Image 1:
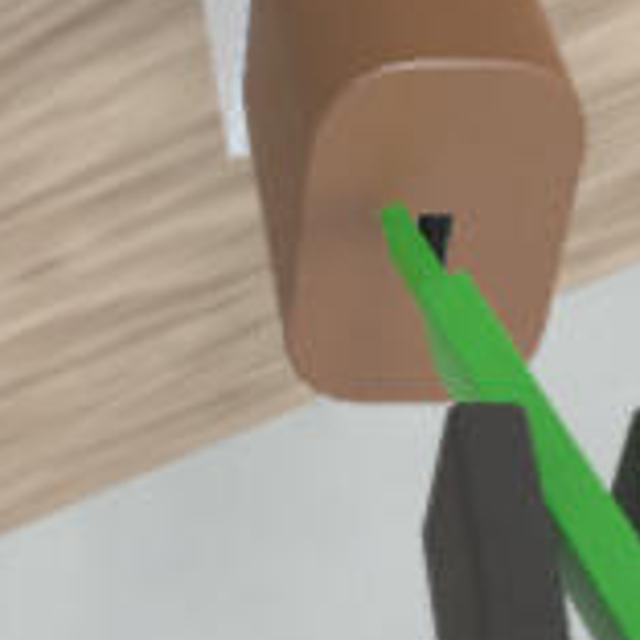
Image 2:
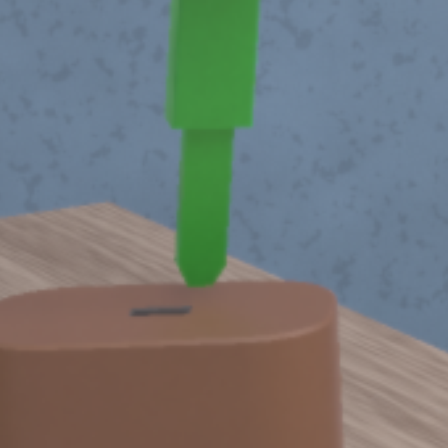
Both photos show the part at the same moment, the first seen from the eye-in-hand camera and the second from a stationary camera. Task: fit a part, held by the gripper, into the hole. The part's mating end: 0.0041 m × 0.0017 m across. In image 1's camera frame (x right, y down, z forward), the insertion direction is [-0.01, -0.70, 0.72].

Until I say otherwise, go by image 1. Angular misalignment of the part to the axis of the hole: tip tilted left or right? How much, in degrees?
left, 9°
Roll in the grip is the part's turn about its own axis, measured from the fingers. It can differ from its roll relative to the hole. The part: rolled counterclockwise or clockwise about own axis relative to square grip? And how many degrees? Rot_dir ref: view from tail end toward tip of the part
counterclockwise, 19°
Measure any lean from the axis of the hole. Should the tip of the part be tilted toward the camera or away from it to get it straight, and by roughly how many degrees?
Toward the camera, 4°
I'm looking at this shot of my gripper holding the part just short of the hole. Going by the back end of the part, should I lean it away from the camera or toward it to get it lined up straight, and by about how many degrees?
Away from the camera, 4°
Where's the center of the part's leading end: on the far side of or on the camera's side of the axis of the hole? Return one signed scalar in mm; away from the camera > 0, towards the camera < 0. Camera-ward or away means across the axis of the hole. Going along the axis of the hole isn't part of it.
-4.0
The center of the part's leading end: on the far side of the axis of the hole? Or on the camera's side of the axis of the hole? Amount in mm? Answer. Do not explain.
camera's side, 4.0 mm
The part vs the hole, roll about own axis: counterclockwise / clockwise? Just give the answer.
counterclockwise
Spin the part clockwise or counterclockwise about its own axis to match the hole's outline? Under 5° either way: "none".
clockwise
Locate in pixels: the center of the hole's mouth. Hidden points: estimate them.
(431, 243)
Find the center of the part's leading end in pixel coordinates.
(388, 219)
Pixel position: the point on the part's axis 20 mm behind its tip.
(474, 360)
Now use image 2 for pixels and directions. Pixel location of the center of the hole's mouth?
(160, 311)
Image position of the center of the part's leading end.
(199, 284)
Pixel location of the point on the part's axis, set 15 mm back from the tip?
(208, 120)
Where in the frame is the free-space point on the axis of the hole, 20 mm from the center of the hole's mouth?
(148, 80)
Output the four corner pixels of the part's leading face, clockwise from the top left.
(185, 283), (210, 282), (212, 286), (187, 287)
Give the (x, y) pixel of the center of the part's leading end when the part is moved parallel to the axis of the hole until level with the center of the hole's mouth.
(199, 298)
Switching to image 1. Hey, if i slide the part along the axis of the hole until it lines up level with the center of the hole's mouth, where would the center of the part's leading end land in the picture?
(386, 209)
